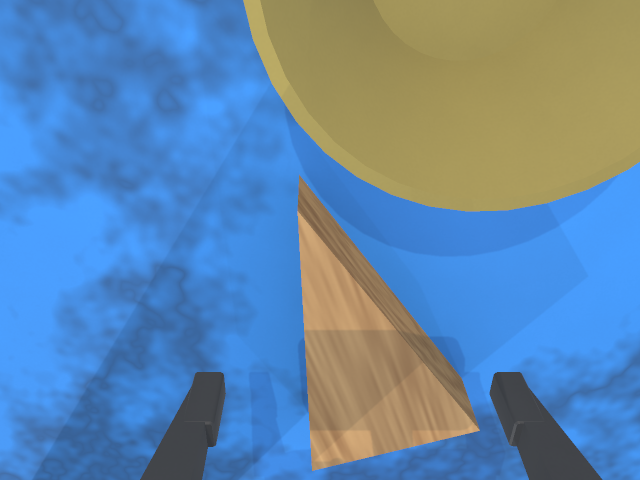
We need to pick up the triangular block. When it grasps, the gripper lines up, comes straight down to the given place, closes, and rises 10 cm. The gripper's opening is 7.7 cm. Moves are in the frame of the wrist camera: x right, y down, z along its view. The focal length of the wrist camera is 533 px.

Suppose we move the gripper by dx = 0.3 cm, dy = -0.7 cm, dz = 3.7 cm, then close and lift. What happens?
It's held firmly, and lifts cleanly.

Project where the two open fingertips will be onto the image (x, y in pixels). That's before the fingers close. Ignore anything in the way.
[251, 335] and [465, 336]

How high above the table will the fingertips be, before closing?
1.7 cm
